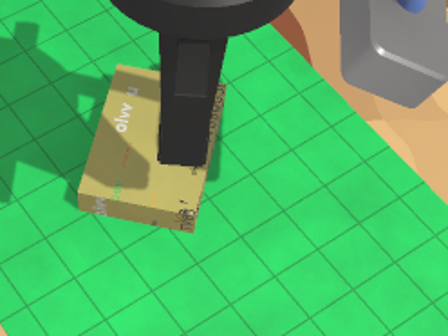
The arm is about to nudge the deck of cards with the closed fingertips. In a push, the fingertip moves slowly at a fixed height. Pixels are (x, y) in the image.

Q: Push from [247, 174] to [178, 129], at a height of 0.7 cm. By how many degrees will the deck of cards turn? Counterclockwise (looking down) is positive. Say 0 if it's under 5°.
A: 24
